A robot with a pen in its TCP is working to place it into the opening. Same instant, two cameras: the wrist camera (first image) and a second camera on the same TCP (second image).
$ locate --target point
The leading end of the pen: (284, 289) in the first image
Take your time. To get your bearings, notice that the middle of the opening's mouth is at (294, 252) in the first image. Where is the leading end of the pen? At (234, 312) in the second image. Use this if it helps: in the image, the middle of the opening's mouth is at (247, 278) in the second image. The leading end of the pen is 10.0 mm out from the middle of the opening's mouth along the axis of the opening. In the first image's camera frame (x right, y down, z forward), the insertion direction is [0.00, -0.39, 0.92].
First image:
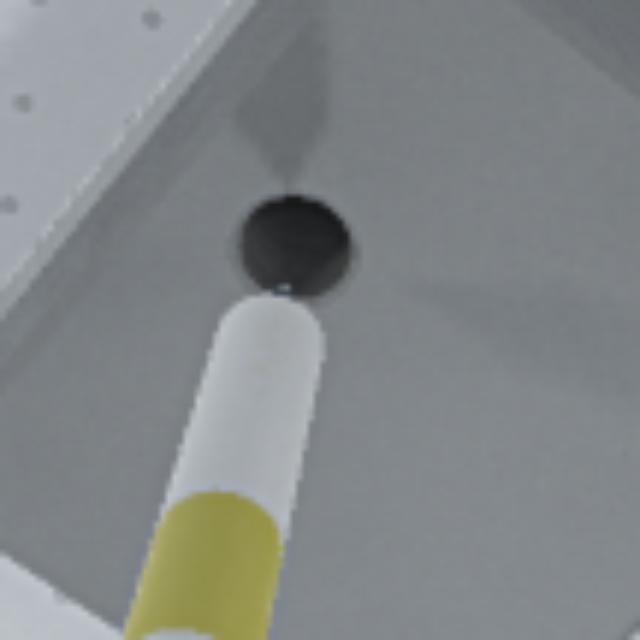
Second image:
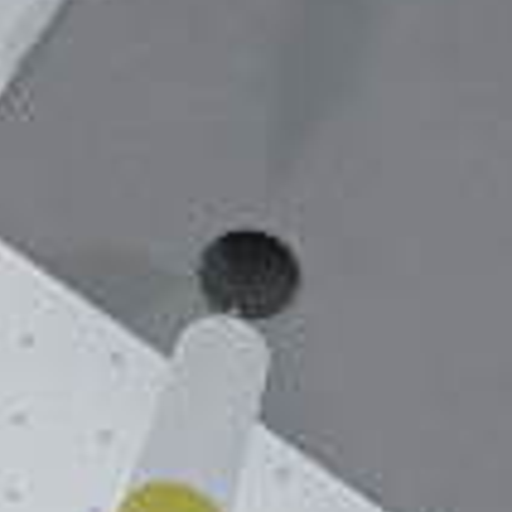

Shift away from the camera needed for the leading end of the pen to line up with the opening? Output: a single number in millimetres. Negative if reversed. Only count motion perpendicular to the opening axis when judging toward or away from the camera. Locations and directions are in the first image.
0.3

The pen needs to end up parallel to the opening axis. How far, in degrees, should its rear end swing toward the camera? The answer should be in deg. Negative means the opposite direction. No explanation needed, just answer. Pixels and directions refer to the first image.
0
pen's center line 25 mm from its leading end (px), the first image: (253, 409)
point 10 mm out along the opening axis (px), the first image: (284, 292)
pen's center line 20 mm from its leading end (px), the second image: (211, 391)
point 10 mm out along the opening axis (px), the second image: (237, 312)
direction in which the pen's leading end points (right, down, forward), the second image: [0.28, -0.38, 0.88]
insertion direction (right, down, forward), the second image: [0.28, -0.38, 0.88]
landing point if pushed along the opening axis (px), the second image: (245, 278)
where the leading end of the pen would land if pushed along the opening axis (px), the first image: (294, 249)
